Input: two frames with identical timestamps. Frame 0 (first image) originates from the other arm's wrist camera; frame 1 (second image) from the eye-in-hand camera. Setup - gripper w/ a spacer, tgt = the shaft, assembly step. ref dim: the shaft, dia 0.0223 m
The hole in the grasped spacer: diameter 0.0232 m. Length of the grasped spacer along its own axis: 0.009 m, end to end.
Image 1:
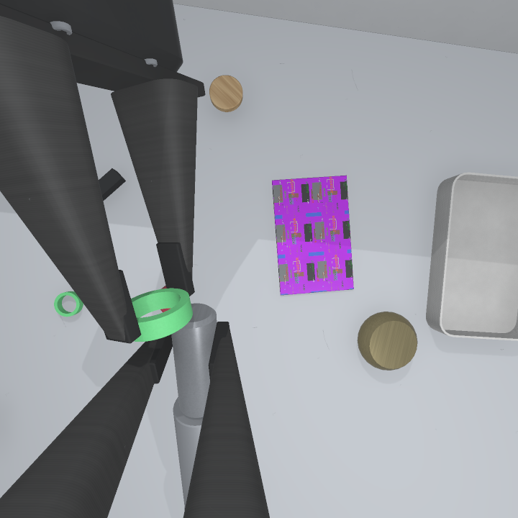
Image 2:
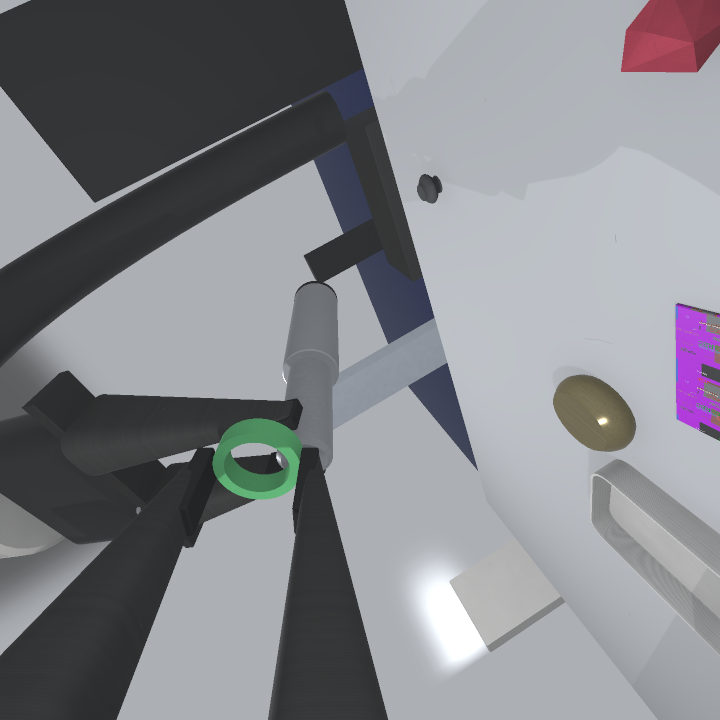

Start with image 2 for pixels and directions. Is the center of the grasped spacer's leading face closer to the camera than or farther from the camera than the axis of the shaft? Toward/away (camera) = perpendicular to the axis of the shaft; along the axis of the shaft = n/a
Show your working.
Image 2: leading end at (262, 451), shaft at (304, 460)
Image 1: leading end at (158, 321), shaft at (193, 312)
Let g be the gap along the axis, d the offset away from image 2's camera, and s the offset to the right in image 2
s ≈ -16.4 mm
In image 2 it looks -2.8 mm out along the axis: 0.76 g + 0.65 d + 0.04 s = -2.8
In image 1 it looks -2.1 mm out along the axis: 0.87 g - 0.35 d + 0.35 s = -2.1
Solving: g = 1.9 mm, d = -5.6 mm
=> closer

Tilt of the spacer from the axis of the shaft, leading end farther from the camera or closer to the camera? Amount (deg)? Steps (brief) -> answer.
Leading end at (262, 451)
10 mm back along its center line: (256, 470)
If it were straight, that would be at (257, 473)
The difference has a component of 2.0 px closer to the camera
At about 1.86 px/mm, that's 2.0 / 1.86 = 1.1 mm
Its tail end leans asin(1.1 / 10) = 6° that way, so its leading end points farther from the camera
=> 6 degrees farther

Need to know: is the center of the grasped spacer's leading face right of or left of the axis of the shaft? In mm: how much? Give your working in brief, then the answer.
Leading end at (262, 451), shaft at (304, 460)
Gap along the axis ≈ 2.0 mm
Pushed straight on, it lands at (262, 447)
Its miss has a component of 43.2 px left
Scale that way ≈ 2.63 px/mm
Offset = 43.2 / 2.63 = 16.4 mm
=> 16.4 mm left
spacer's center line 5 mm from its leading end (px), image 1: (155, 311)
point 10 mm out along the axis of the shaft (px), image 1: (191, 293)
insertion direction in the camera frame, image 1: [-0.01, 0.94, 0.33]
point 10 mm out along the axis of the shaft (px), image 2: (303, 481)
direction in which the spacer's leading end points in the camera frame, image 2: [-0.03, -0.47, 0.88]
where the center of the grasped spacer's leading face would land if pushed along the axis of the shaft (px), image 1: (158, 324)
